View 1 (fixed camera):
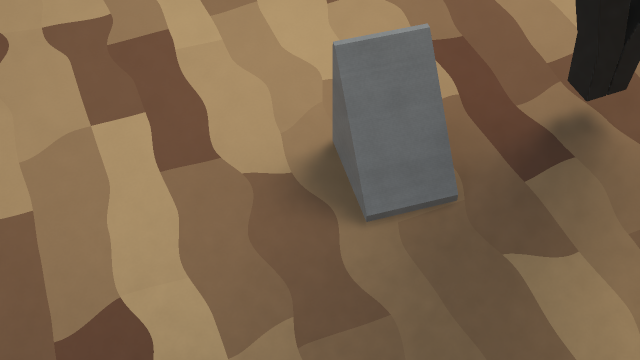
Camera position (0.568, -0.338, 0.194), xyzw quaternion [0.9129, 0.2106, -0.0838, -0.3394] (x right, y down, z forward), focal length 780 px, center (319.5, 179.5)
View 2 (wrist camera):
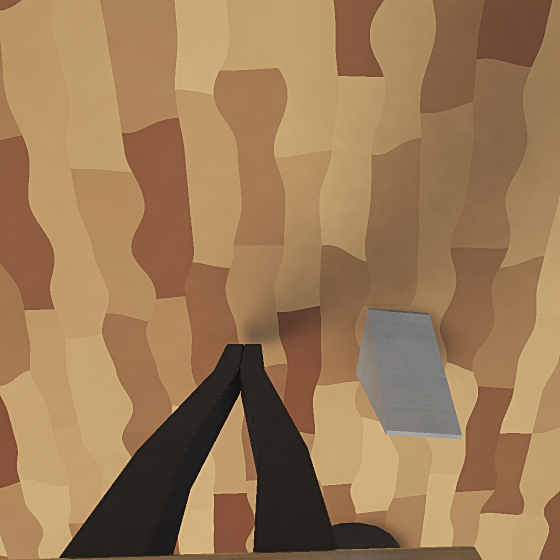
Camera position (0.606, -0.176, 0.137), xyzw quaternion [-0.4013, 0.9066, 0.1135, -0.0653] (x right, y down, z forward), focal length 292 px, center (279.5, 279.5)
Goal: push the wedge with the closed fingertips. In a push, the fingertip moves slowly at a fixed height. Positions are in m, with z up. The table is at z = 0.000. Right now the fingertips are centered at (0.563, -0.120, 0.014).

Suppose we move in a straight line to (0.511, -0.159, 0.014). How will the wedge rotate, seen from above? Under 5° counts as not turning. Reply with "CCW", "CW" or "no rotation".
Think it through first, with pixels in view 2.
The push goes from (244, 355) to (377, 376).
In view 2, it goes mostly right.
The center of mass is at (400, 368).
The push's line passes below the center of mass.
Pushing right, below the center of mass, turns it counterclockwise.
Answer: CCW

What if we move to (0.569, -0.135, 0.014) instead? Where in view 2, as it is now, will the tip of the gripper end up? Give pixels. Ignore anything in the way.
(259, 326)

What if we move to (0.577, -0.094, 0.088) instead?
(93, 549)

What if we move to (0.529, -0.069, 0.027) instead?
(214, 483)
